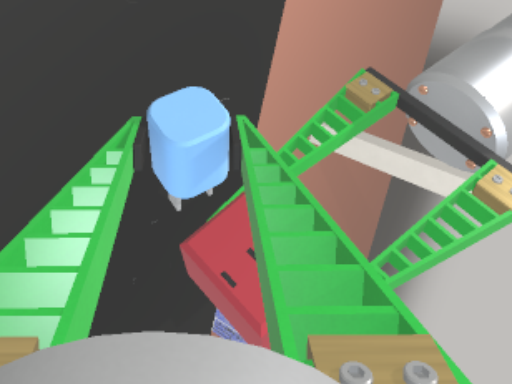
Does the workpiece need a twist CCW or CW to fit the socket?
It needs a 9° twist CCW.
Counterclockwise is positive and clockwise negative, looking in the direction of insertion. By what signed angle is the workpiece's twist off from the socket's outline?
-9°
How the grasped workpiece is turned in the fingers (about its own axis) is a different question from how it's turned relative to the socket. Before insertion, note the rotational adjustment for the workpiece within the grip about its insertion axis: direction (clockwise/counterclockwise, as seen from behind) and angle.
Clockwise, 30°
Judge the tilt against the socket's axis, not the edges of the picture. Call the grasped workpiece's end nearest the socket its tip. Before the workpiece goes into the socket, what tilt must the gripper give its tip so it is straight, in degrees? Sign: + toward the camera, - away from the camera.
-5°
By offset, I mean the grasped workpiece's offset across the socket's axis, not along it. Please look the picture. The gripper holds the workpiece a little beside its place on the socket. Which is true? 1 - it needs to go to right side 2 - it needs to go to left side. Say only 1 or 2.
1
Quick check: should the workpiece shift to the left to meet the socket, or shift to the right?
It should shift to the right.
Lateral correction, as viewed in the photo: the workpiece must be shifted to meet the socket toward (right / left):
Right
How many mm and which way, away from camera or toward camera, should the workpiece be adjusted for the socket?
19.0 mm toward the camera.
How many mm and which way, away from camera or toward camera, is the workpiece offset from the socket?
19.0 mm away from the camera.
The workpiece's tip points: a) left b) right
a
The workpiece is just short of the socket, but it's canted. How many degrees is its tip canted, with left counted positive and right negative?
+6°
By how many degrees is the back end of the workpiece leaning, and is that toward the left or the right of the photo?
6°, toward the right.
